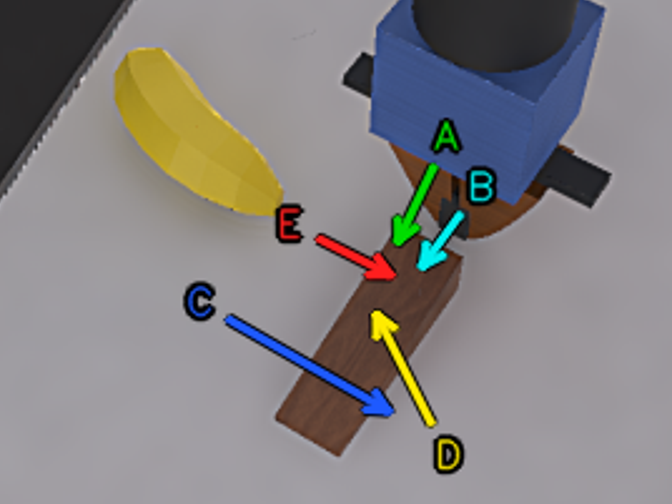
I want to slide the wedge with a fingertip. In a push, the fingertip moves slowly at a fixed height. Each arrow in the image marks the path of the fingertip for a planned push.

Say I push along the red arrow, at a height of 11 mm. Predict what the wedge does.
It slides, and turns clockwise by about 25° (seen from above).
